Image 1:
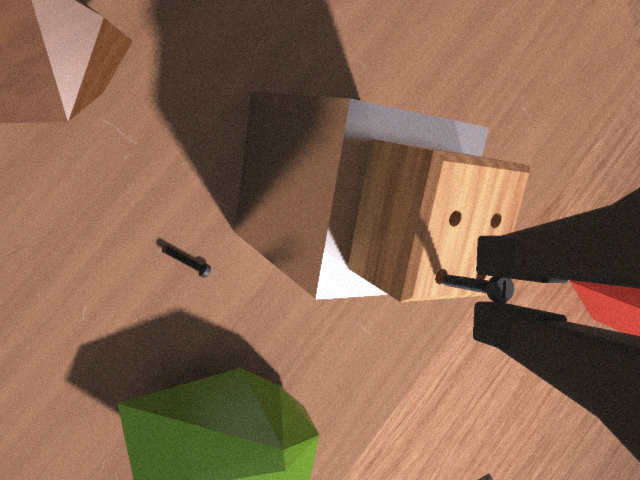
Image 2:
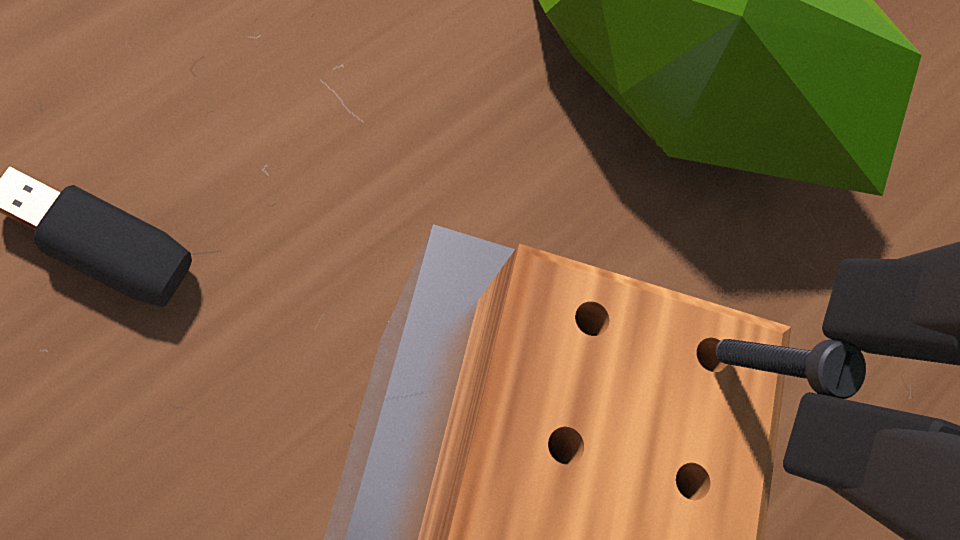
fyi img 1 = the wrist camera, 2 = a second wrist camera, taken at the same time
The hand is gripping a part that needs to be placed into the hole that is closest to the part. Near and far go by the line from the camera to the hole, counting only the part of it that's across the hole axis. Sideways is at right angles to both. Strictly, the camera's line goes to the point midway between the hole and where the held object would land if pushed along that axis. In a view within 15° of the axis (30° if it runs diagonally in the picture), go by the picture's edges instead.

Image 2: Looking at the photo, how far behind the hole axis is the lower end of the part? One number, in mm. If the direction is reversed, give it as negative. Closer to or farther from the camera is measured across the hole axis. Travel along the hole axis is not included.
0.4
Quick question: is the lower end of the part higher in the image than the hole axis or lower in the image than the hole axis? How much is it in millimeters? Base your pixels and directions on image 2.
lower, 0.3 mm
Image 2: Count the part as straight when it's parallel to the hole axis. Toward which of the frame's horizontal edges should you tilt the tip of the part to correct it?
Toward the bottom edge
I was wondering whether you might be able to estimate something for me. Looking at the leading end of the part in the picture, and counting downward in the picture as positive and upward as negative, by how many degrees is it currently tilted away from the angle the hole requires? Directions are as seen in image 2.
-20°
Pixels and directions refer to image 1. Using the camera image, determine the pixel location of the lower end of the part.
(446, 280)
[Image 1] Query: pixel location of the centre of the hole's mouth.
(441, 276)
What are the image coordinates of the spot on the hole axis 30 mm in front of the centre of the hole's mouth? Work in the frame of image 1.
(546, 329)
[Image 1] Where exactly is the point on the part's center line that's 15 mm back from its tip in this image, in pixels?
(487, 286)
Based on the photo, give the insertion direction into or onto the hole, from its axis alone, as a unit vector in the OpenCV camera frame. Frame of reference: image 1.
[-0.49, -0.29, 0.82]
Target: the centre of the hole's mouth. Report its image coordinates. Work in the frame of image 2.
(712, 354)
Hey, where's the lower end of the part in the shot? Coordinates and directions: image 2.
(725, 351)
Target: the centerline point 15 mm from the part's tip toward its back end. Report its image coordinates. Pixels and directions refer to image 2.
(808, 364)
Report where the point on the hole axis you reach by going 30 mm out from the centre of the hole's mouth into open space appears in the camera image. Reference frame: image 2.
(854, 279)
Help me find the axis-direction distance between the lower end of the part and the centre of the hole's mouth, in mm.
2.4 mm
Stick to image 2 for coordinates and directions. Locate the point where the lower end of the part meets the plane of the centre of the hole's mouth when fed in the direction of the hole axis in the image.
(716, 355)
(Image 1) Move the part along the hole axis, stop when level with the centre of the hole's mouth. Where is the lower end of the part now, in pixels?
(440, 276)
